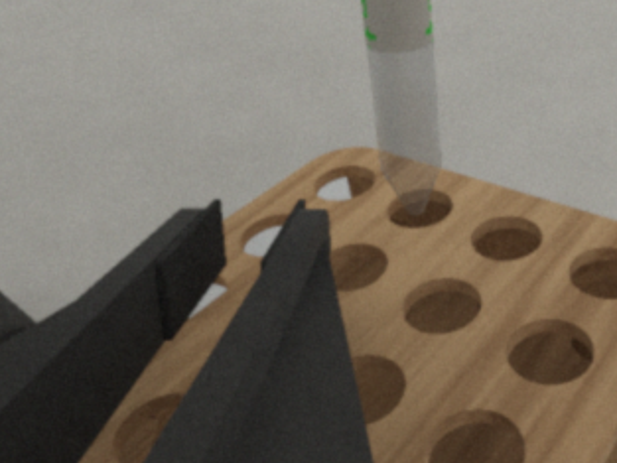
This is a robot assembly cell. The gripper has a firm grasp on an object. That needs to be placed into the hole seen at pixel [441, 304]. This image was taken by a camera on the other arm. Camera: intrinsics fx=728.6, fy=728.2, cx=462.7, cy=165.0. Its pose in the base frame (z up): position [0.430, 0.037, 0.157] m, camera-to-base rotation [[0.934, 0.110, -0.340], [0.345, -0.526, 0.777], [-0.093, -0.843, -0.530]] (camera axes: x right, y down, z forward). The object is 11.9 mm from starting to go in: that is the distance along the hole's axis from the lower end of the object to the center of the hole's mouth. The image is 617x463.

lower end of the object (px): (415, 211)
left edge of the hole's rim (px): (401, 311)
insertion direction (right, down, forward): [0.09, 0.84, 0.53]
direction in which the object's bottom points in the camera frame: [0.05, 0.87, 0.49]
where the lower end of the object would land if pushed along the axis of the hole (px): (422, 256)
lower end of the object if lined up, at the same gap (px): (434, 257)

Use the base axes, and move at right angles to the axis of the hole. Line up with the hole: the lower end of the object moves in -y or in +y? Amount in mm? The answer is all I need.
-y, 12.9 mm

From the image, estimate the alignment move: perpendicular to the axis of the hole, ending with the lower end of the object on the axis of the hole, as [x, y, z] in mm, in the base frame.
[9.5, -12.9, 0.0]

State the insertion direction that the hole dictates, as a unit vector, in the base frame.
[0.00, 0.00, -1.00]

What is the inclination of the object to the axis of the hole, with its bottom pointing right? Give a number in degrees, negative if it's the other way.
-3

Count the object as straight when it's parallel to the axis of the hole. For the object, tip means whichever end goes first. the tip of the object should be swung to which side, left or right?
right

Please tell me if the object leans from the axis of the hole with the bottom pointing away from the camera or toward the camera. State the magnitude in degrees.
toward, 2 deg

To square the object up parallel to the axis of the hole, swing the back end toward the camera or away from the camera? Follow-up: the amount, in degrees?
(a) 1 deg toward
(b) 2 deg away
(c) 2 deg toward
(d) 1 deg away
c

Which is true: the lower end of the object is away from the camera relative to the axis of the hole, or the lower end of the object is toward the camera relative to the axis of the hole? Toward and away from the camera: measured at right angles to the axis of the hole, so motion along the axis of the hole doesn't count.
away
